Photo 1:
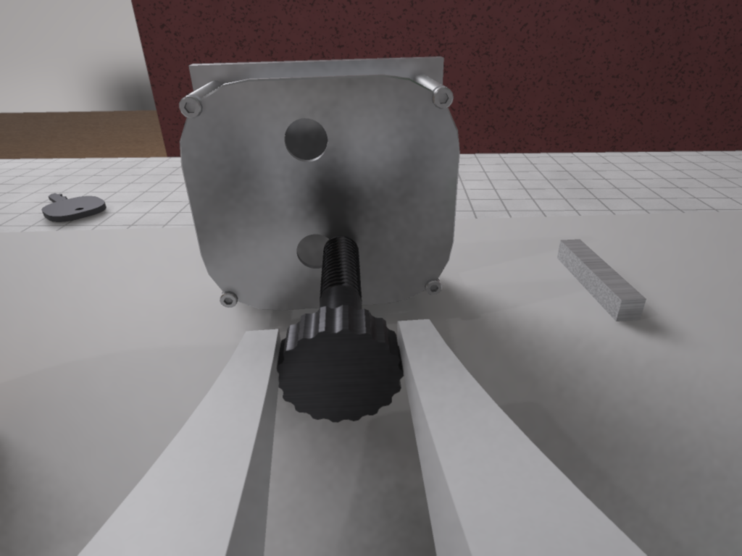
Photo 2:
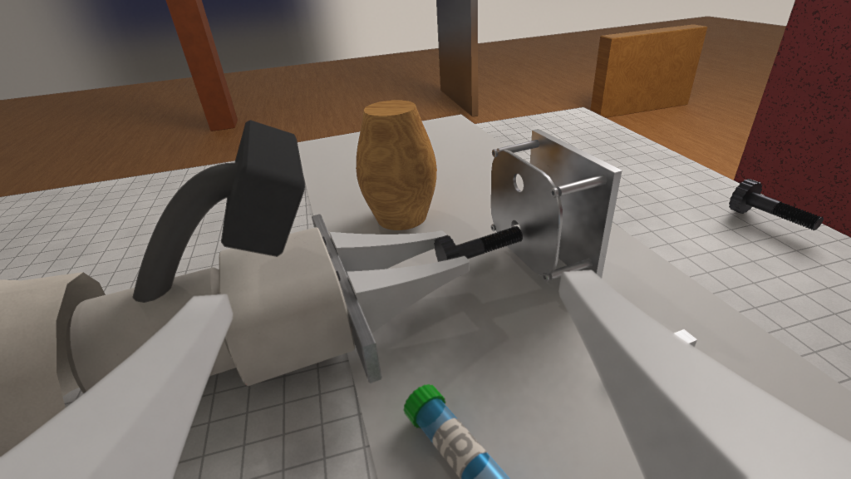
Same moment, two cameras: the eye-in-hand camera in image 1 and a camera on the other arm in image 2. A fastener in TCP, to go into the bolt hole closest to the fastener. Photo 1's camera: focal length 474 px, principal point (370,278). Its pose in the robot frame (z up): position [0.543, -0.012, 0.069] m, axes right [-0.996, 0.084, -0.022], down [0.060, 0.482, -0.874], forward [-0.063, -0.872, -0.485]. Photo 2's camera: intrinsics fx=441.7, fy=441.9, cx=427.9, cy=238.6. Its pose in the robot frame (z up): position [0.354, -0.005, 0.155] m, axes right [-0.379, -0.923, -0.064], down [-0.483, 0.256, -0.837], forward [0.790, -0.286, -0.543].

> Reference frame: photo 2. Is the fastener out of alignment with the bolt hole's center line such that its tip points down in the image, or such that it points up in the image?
up
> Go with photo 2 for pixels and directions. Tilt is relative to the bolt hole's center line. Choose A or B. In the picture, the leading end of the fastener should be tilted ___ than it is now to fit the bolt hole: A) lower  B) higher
A
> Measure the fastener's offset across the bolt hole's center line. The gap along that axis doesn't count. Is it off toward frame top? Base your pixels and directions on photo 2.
No
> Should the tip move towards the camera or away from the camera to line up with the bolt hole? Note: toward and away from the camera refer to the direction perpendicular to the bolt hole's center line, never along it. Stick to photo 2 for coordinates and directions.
away
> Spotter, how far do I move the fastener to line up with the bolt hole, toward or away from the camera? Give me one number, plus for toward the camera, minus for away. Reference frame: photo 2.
-6 mm
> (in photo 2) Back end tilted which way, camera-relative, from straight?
Away from the camera.
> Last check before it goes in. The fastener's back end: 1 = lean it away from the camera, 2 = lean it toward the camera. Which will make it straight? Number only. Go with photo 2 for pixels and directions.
2
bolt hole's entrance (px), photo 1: (315,251)
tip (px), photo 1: (341,250)
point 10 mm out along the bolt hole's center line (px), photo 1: (315,268)
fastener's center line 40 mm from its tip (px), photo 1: (340,346)
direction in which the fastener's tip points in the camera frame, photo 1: [-0.05, -0.54, 0.84]
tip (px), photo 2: (518,233)
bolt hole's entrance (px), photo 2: (515,228)
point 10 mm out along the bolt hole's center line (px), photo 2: (501,232)
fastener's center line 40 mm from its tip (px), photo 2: (457,253)
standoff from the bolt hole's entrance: 2 mm
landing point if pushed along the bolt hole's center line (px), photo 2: (522,232)
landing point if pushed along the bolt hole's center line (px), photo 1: (340,246)
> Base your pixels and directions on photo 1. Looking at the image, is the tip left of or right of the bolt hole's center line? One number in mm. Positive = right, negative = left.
7
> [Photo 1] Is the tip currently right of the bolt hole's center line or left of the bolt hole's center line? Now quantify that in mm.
right, 7 mm
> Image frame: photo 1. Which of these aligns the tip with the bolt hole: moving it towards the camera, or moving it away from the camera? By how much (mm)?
away, 2 mm
